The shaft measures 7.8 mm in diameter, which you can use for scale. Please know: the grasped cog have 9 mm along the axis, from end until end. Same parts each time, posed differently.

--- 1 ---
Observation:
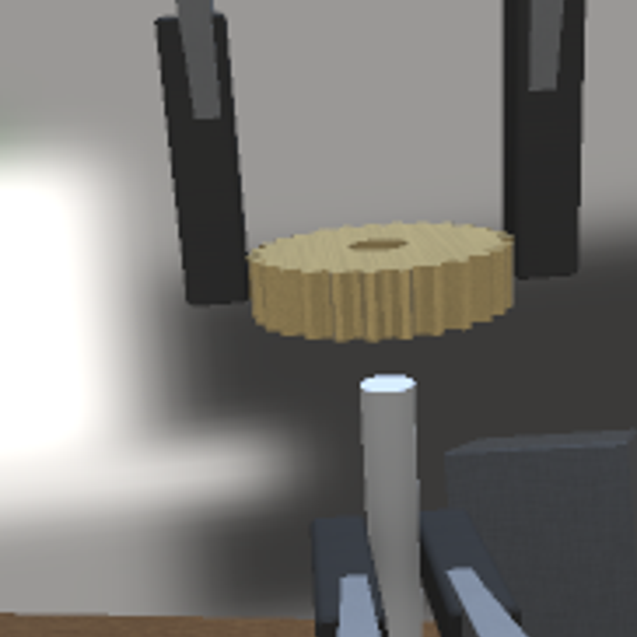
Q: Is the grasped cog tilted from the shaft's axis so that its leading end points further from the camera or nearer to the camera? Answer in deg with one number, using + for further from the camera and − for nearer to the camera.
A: 0
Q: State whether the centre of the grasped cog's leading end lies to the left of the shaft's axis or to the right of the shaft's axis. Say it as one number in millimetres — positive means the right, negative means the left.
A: -0.5
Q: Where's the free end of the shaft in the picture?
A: (387, 383)
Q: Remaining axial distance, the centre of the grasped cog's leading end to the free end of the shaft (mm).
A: 10.9 mm

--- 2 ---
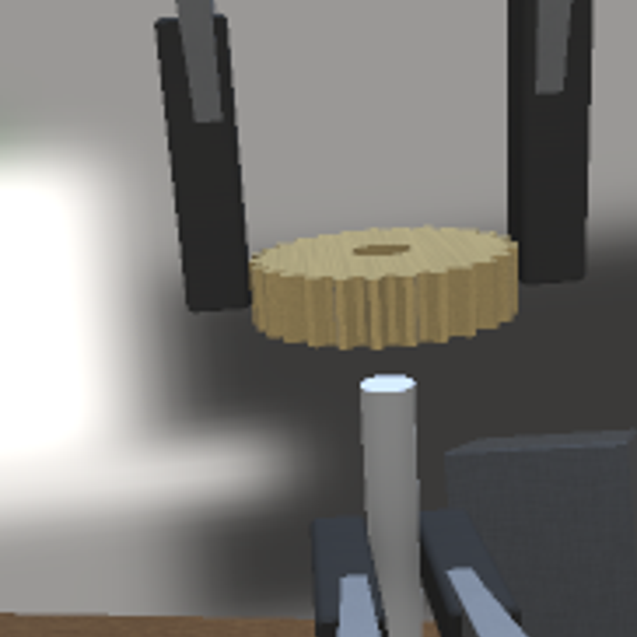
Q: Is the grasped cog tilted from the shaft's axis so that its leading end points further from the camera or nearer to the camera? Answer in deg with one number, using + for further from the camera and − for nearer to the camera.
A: 0
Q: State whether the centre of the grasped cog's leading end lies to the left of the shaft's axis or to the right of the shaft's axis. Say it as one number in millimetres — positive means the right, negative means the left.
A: 0.0
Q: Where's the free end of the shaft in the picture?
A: (387, 383)
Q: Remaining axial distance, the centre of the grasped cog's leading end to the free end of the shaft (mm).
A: 10.6 mm

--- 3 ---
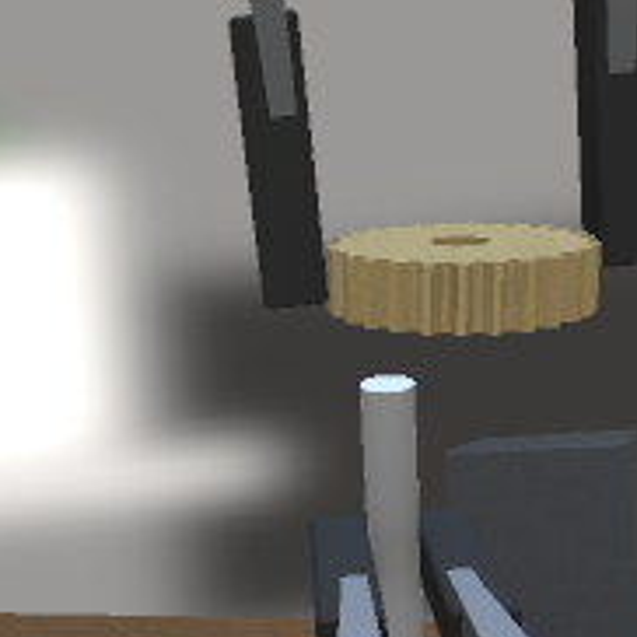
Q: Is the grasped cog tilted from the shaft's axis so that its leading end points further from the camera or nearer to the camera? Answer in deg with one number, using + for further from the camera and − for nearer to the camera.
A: -2
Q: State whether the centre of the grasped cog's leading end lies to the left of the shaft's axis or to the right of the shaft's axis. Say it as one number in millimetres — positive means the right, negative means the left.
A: +10.3
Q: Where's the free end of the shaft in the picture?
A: (387, 383)
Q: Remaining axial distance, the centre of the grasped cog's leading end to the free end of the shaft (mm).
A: 11.1 mm

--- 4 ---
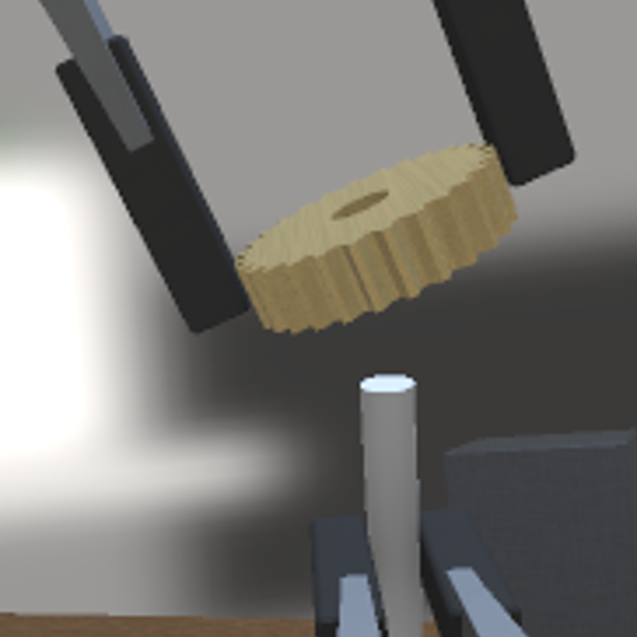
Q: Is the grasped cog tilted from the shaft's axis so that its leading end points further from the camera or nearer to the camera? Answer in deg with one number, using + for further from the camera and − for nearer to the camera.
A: +4
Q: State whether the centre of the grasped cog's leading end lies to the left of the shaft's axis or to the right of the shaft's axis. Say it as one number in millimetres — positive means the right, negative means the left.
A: +0.4
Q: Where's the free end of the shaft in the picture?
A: (387, 383)
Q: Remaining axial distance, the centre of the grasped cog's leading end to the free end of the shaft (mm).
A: 18.1 mm

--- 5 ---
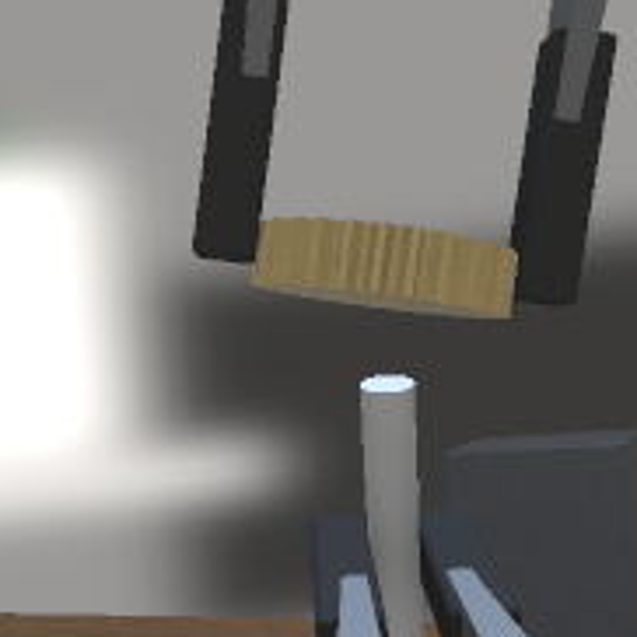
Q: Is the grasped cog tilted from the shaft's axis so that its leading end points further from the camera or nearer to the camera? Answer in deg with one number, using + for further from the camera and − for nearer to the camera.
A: -17
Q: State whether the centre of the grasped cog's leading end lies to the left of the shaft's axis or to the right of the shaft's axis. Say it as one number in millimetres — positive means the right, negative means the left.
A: -0.6
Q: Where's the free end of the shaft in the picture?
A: (387, 383)
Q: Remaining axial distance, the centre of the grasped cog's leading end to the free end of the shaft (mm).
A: 11.4 mm
